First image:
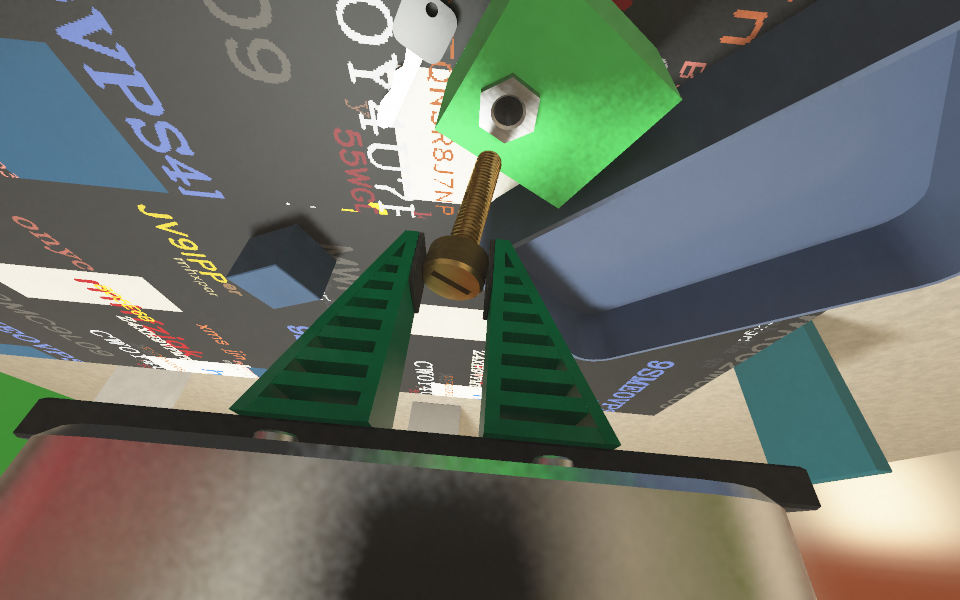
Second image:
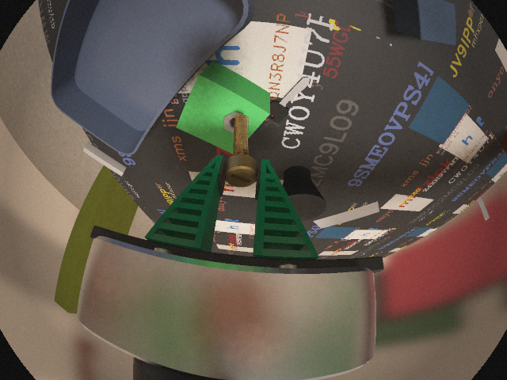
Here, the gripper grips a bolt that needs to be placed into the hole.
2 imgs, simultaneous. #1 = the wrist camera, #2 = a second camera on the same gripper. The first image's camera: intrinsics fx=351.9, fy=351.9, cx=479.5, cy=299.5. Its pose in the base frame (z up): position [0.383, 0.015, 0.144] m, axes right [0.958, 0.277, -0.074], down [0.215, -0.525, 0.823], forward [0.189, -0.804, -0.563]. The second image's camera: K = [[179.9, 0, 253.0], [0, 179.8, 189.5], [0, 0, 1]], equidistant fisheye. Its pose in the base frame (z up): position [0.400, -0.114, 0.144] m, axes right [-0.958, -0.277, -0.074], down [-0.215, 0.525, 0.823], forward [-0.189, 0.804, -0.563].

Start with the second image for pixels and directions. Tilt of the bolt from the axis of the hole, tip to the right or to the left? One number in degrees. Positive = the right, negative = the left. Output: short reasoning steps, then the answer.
Tip at (240, 118)
30 mm back along its center line: (240, 150)
If it were straight, that would be at (233, 150)
The difference has a component of 7.2 px to the right
At about 1.94 px/mm, that's 7.2 / 1.94 = 3.7 mm
Its tail end leans asin(3.7 / 30) = 7° that way, so its tip points to the left
Answer: -7

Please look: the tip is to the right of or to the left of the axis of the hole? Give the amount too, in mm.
right, 2.1 mm

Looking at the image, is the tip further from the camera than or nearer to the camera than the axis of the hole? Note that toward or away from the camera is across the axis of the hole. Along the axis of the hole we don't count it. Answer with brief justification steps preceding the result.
The second image: tip at (240, 118), hole at (236, 123)
The first image: tip at (489, 161), hole at (508, 112)
Let g be the gap along the axis, d the offset away from the second image's camera, and s the offset to the right in the second image
s ≈ 2.1 mm
In the second image it looks -4.0 mm out along the axis: 0.58 g + 0.81 d - 0.01 s = -4.0
In the first image it looks 13.3 mm out along the axis: 0.46 g - 0.86 d - 0.23 s = 13.3
Solving: g = 8.9 mm, d = -11.3 mm
Answer: nearer
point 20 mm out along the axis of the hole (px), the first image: (506, 152)
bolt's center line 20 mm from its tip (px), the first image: (476, 203)
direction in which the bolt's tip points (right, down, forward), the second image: [-0.05, -0.83, 0.56]
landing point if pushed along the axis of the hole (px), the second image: (242, 111)
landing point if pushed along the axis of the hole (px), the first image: (491, 144)
